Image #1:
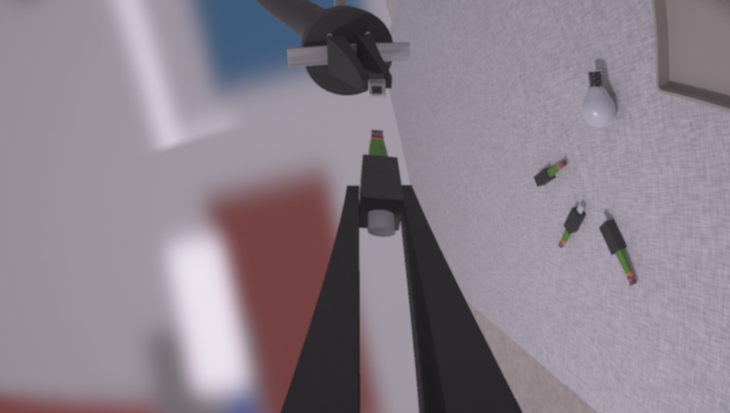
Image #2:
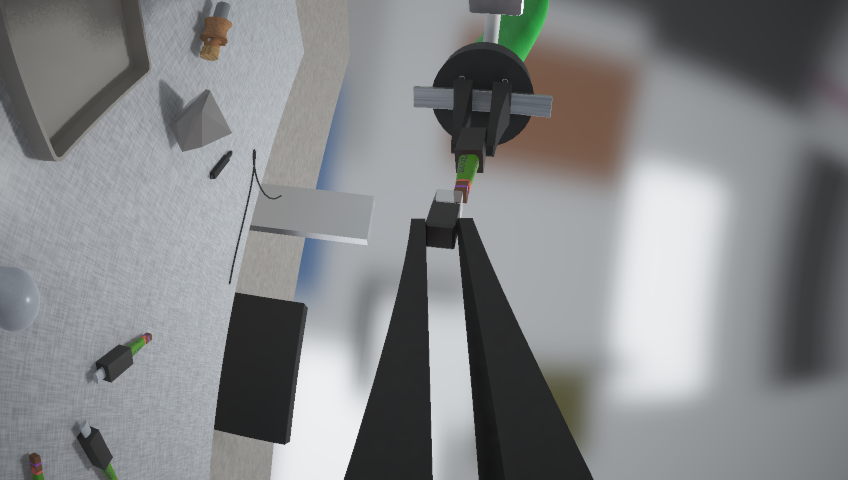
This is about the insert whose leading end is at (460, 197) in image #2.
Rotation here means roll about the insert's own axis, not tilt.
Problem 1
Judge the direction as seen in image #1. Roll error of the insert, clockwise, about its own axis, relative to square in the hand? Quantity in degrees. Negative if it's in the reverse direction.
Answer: +5
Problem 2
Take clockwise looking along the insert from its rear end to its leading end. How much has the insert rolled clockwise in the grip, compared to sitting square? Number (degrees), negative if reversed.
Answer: +5
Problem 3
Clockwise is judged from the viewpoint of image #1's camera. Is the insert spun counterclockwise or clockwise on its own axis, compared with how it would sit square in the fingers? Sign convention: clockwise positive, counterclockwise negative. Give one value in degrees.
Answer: +5
